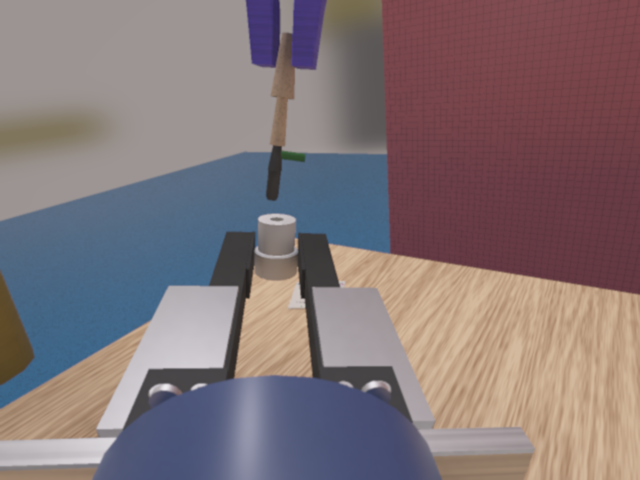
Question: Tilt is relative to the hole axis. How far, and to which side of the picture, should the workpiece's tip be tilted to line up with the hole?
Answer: 5° to the right

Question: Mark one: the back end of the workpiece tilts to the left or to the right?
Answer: right

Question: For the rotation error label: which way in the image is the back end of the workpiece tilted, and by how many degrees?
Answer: Right, 5°

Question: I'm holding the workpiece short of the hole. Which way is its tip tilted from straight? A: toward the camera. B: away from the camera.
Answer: A

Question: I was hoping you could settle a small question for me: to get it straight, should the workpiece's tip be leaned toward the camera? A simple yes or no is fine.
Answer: No

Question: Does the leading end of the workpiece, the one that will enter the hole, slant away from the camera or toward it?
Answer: toward

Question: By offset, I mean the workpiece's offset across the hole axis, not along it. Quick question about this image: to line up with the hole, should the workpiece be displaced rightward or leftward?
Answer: It should be displaced rightward.

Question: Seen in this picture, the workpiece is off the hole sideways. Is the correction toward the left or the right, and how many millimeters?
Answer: Toward the right, 2 mm

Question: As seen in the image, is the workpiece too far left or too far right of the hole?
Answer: Too far left
